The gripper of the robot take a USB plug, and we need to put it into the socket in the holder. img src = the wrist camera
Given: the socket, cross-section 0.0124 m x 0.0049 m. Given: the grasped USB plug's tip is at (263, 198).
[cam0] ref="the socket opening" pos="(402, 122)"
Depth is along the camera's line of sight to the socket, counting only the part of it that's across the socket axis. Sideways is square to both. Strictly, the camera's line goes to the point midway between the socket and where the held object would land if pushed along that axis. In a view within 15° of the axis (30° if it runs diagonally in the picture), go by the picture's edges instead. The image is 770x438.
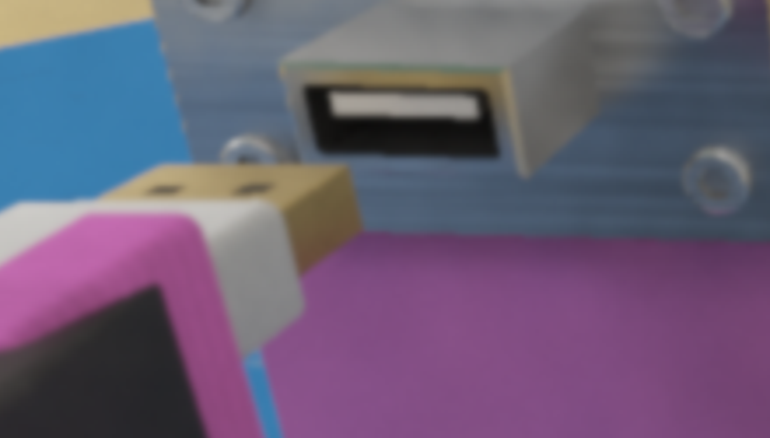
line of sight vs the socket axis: 30°
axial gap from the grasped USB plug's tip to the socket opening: 8.4 mm
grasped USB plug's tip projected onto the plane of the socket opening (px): (323, 156)

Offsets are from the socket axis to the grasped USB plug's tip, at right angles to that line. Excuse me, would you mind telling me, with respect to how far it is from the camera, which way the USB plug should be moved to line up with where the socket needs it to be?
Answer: Nearer the camera

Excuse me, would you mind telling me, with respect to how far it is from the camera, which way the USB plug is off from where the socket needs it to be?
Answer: Too far from the camera

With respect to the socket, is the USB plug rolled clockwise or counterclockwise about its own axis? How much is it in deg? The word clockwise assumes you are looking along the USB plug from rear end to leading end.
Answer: counterclockwise, 2°

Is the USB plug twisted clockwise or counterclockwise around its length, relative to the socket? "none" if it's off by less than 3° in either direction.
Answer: none
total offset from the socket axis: 6.3 mm
